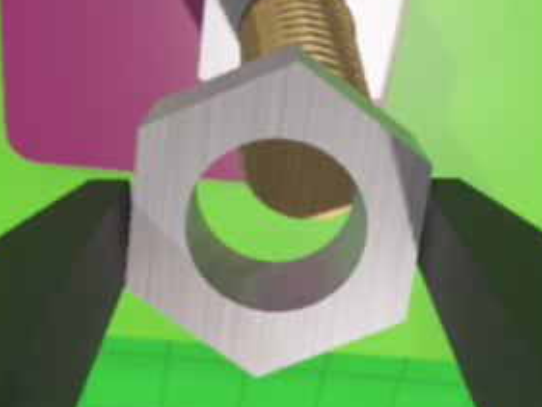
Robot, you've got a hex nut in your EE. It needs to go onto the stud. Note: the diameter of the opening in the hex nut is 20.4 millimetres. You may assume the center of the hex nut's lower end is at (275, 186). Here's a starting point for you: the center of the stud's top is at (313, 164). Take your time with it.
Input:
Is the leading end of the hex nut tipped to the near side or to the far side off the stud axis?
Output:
Far side
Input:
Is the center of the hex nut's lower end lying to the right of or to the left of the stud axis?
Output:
Left
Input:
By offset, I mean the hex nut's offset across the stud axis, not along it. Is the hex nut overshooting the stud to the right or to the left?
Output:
left
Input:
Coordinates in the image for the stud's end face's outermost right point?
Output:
(380, 158)
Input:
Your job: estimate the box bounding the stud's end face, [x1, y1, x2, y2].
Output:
[245, 103, 380, 219]
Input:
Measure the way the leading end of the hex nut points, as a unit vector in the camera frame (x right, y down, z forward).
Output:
[-0.01, -0.31, 0.95]
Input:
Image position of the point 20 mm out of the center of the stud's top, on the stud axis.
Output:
(324, 254)
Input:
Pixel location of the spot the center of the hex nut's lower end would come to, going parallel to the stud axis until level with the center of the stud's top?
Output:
(274, 164)
